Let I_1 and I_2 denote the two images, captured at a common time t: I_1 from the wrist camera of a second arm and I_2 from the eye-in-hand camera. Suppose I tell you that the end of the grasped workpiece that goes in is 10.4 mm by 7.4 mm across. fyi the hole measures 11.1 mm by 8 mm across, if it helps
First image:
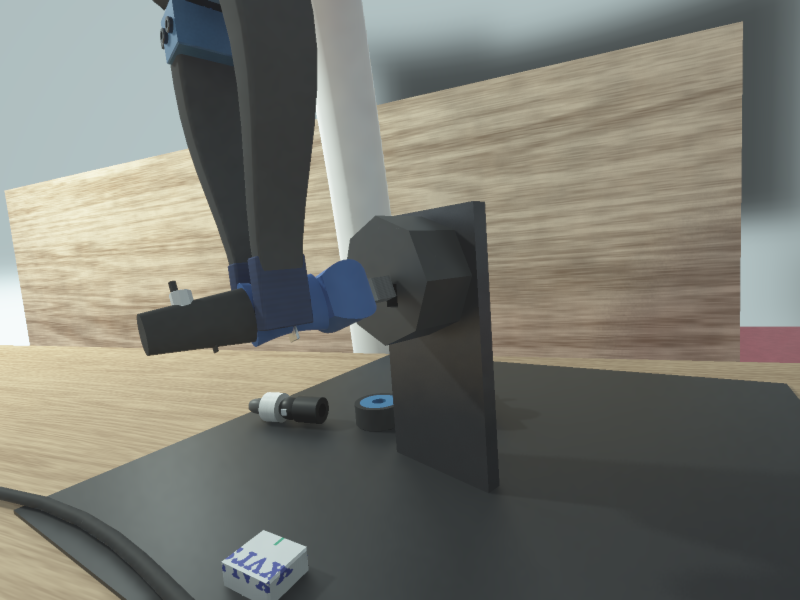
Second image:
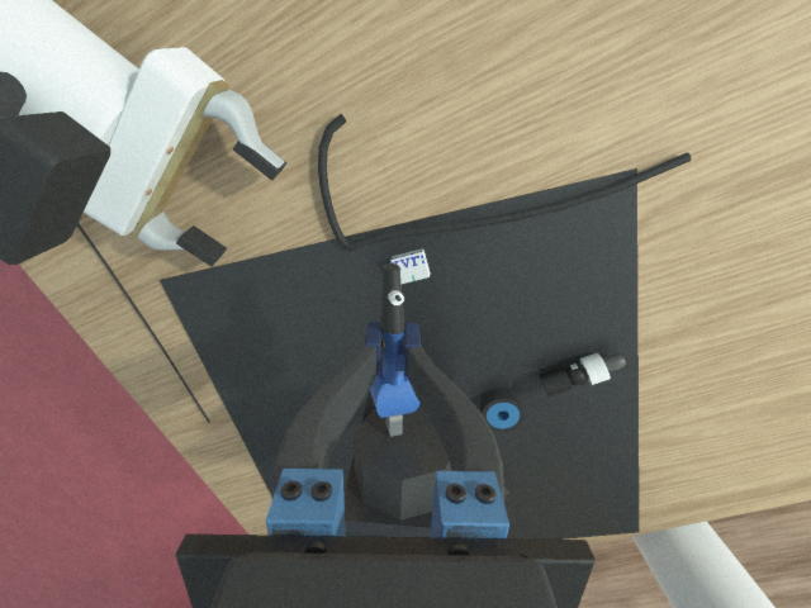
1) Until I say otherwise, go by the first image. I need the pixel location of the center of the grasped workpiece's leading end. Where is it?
[388, 288]

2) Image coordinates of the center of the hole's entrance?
[391, 295]

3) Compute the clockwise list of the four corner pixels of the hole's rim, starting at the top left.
[385, 284], [396, 284], [398, 307], [387, 307]

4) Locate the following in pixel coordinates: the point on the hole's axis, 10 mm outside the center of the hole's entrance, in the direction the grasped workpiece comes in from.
[375, 298]

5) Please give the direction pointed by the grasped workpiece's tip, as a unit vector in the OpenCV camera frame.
[0.71, -0.16, 0.68]

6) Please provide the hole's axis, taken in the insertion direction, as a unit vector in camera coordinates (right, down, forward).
[0.74, -0.12, 0.66]

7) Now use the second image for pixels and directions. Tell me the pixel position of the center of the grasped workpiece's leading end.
[394, 430]

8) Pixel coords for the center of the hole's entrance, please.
[394, 427]

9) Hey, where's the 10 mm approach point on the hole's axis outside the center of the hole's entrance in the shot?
[394, 414]

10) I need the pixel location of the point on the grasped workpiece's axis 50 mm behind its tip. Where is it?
[392, 357]

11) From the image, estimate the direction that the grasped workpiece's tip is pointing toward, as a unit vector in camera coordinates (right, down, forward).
[0.01, 0.93, 0.37]

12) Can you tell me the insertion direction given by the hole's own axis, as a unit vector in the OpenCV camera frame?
[-0.03, 0.91, 0.41]

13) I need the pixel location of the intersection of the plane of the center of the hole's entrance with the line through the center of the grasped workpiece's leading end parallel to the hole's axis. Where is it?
[394, 432]

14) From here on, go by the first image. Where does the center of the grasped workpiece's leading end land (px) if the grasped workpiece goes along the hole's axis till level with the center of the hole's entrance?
[390, 287]

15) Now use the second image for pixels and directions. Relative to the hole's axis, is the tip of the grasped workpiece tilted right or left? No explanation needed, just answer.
Right

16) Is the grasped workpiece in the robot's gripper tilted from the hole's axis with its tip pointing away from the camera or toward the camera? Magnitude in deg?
Toward, 2 deg

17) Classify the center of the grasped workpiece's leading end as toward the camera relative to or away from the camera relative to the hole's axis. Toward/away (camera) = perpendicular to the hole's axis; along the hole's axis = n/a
Toward

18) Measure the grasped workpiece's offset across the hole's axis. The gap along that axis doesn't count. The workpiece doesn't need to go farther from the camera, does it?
Yes, it does.

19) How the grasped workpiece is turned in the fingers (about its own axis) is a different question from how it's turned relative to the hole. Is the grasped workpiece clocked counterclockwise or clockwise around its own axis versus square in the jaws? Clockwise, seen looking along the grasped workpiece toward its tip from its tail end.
Counterclockwise

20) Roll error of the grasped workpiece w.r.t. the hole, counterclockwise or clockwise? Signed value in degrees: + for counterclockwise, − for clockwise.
19

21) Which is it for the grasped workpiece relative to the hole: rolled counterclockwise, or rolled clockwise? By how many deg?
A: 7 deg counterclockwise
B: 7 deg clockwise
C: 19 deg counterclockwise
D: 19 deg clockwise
C
